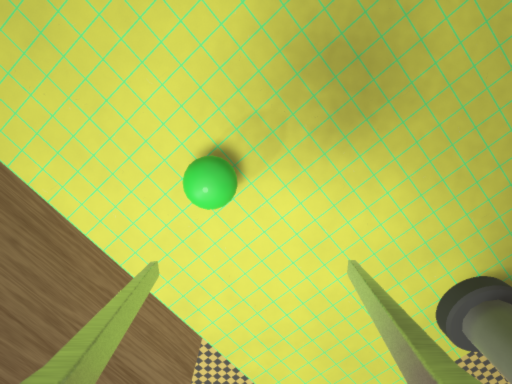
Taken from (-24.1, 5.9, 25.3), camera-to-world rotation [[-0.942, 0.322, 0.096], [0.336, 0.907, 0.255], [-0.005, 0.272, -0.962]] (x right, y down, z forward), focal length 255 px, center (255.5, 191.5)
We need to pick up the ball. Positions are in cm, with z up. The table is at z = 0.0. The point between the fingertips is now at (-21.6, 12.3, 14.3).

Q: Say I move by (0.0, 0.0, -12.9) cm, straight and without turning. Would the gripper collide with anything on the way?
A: Yes

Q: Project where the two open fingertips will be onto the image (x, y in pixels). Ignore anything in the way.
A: (207, 193) and (302, 192)

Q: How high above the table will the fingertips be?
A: 1.4 cm

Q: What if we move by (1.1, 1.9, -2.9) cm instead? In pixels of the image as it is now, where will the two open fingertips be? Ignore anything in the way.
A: (173, 272) and (322, 271)

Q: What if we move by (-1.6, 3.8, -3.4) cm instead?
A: (226, 279) and (368, 278)

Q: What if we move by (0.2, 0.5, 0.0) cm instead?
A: (160, 277) and (346, 276)

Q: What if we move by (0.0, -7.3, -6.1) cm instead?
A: (145, 121) and (287, 120)

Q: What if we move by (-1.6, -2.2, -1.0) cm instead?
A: (176, 210) and (362, 208)

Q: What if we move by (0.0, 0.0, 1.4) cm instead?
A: (146, 286) and (358, 284)

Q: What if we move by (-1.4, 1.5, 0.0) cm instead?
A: (197, 283) and (383, 282)

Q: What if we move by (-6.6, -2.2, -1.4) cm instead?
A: (271, 175) and (458, 173)
